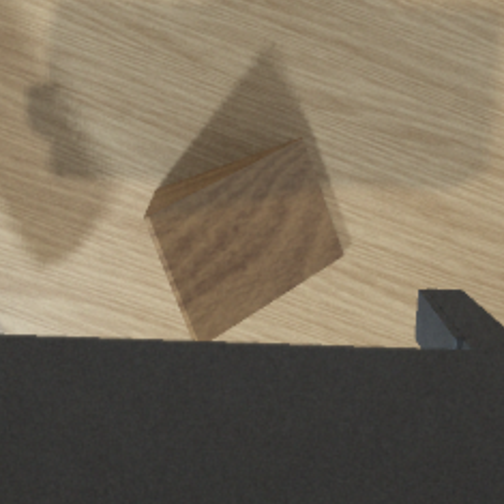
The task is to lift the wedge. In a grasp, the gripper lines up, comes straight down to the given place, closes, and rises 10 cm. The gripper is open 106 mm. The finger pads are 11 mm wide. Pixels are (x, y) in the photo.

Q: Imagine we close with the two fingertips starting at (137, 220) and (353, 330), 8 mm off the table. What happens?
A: It slips out as the fingers close.
